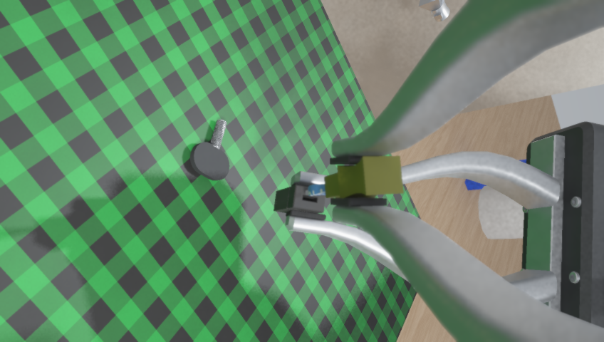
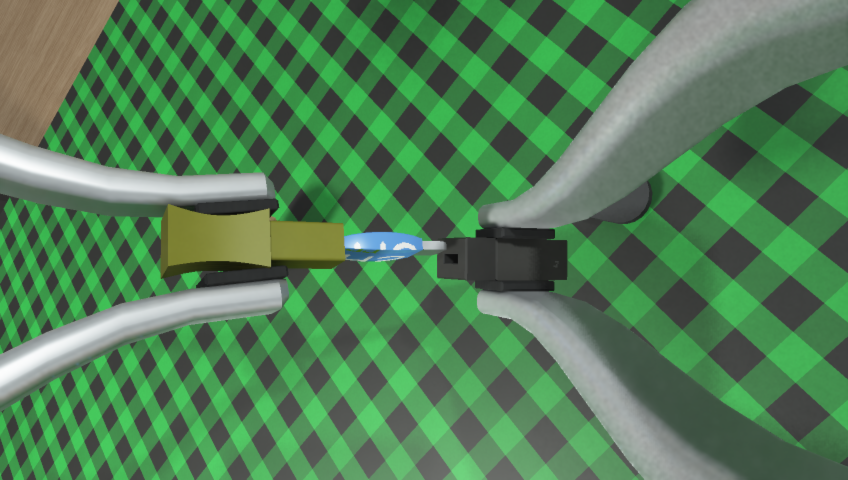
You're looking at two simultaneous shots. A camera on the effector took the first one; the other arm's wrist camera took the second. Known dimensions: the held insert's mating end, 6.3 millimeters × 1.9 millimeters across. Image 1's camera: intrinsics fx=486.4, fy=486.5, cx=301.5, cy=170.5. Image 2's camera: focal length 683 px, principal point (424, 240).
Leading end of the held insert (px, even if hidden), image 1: (311, 192)
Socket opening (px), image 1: (310, 198)
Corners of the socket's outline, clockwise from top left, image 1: (303, 194), (317, 197), (317, 202), (302, 199)
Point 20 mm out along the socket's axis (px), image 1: (329, 194)
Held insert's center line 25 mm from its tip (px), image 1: (337, 186)
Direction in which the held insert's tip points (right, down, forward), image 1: [-0.35, 0.13, 0.93]
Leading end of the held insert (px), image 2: (441, 248)
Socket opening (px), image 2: (450, 258)
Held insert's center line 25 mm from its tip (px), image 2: (334, 246)
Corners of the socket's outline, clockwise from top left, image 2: (443, 253), (457, 253), (457, 263), (443, 263)
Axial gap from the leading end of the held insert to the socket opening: 2.2 mm
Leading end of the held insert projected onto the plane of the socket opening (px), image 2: (449, 248)
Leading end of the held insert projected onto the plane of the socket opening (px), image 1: (309, 193)
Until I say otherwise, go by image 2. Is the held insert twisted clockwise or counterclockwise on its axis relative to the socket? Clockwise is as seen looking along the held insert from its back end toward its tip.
Counterclockwise
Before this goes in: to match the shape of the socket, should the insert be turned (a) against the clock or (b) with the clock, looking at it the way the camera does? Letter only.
b
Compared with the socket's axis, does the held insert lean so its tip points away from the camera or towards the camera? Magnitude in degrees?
0 deg
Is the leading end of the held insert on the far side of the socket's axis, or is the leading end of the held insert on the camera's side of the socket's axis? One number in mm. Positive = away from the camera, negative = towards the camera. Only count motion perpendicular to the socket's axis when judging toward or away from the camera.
+0.4
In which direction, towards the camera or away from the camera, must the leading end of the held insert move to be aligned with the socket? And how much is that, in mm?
0.4 mm towards
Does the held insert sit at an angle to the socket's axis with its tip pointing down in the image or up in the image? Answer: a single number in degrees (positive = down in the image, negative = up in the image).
0
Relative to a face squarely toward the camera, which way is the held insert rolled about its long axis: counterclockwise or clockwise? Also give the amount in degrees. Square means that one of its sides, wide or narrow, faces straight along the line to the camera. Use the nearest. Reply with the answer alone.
13 deg counterclockwise
